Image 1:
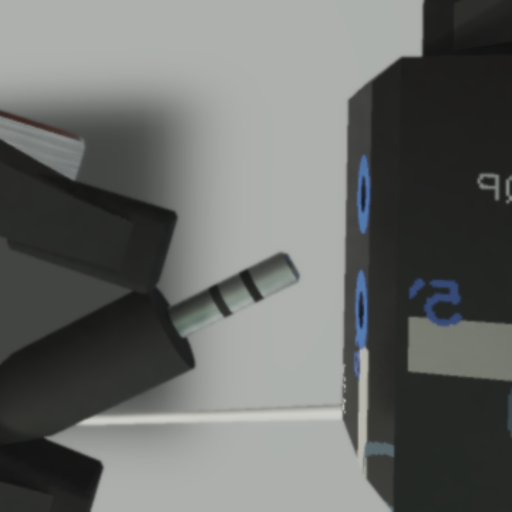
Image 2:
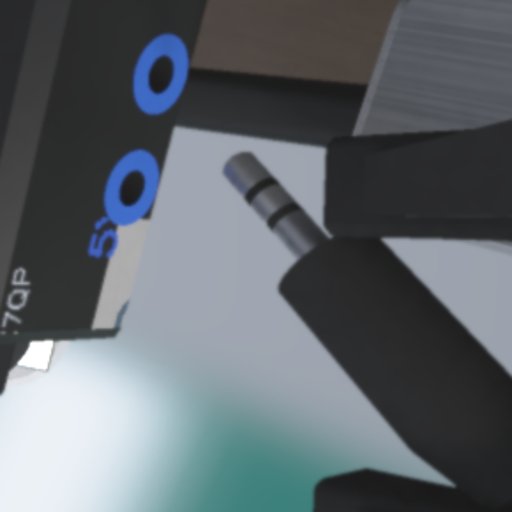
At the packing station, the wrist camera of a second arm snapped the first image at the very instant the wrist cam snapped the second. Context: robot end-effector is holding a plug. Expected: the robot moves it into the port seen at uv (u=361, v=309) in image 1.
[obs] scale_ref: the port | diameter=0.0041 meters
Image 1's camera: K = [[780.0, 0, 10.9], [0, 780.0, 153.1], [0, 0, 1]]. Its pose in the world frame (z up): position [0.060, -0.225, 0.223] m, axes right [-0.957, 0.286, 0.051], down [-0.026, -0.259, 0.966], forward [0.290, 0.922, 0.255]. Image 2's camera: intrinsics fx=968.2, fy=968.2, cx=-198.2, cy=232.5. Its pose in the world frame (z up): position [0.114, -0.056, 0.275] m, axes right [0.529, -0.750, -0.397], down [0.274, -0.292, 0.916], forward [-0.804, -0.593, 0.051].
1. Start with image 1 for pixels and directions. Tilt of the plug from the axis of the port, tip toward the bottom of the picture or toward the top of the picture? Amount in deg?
30° up

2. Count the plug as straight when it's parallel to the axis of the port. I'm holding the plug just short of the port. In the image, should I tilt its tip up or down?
Down

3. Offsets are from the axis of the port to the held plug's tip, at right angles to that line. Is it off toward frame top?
Yes

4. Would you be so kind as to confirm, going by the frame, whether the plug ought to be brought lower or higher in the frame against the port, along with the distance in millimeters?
Lower, 4.2 mm

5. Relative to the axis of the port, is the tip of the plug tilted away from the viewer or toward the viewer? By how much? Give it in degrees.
6° toward

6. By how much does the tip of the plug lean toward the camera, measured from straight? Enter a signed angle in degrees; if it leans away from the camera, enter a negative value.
6°

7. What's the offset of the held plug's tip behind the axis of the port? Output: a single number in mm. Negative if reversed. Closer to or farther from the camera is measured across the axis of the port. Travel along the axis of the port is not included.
-6.3

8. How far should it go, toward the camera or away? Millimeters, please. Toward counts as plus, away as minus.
-6.3 mm
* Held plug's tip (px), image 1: (294, 264)
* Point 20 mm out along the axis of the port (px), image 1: (168, 295)
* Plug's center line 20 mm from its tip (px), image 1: (122, 348)
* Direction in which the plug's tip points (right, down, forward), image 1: [0.83, -0.49, -0.26]
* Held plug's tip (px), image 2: (234, 160)
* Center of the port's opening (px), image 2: (131, 188)
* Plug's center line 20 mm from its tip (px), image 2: (369, 312)
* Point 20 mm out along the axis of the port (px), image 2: (309, 242)
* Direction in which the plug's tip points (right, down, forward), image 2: [-0.35, -0.73, 0.59]
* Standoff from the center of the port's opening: 7.1 mm
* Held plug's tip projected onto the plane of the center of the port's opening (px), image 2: (177, 146)
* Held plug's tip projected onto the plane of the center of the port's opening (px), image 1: (370, 268)
